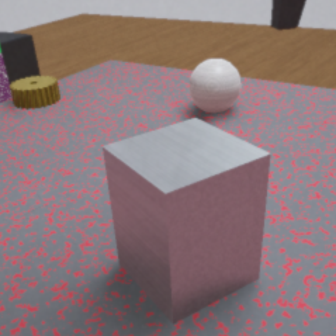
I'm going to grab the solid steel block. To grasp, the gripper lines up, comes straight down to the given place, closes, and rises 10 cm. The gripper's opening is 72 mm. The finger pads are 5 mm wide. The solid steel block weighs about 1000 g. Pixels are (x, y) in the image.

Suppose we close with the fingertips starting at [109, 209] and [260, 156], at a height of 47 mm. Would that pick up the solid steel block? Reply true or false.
true
